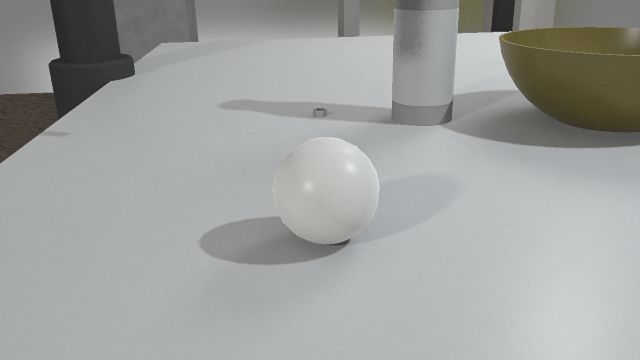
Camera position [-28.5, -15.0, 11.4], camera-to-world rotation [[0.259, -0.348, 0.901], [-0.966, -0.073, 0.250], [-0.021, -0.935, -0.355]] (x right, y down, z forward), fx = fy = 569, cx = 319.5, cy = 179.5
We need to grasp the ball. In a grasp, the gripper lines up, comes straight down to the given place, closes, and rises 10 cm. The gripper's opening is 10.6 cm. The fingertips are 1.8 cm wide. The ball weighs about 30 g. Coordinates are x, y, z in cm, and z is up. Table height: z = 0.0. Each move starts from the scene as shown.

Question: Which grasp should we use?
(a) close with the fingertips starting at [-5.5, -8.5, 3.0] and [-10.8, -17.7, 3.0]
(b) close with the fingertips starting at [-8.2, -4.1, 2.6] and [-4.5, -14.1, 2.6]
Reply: (b)

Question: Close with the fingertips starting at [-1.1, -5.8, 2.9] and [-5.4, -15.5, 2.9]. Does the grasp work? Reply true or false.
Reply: false

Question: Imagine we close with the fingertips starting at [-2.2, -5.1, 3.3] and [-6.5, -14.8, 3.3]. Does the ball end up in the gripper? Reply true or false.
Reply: false

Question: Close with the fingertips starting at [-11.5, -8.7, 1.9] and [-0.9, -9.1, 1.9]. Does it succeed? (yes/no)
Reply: yes
